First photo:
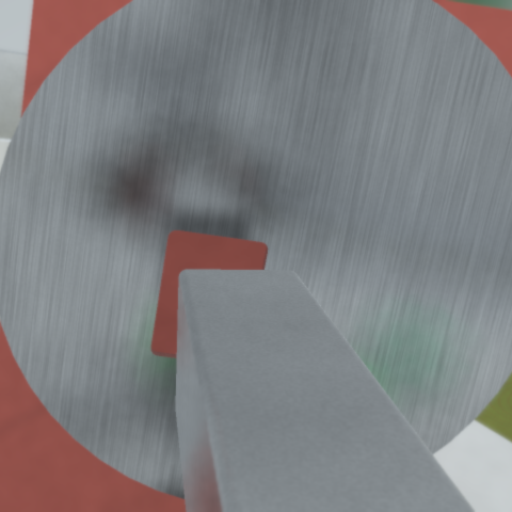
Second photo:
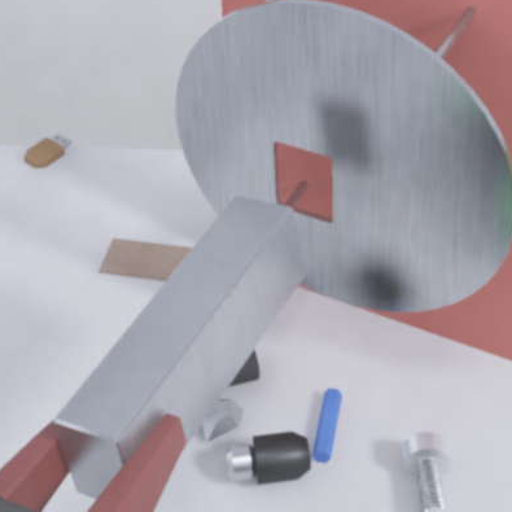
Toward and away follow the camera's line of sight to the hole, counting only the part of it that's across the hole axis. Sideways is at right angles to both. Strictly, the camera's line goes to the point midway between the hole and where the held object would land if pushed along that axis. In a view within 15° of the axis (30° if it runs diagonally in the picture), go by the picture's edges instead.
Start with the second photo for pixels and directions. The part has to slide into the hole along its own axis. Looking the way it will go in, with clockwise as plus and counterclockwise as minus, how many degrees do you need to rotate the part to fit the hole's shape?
+8°

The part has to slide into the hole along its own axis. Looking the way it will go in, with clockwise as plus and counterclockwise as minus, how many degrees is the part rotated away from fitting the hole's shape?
-8°

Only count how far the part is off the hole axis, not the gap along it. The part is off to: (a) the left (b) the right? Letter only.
b

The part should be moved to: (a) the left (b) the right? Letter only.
a

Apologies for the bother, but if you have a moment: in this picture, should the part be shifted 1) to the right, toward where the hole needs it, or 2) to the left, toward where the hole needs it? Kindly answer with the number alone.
2

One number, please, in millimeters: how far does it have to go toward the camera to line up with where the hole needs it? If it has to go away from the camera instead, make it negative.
-2.5 mm
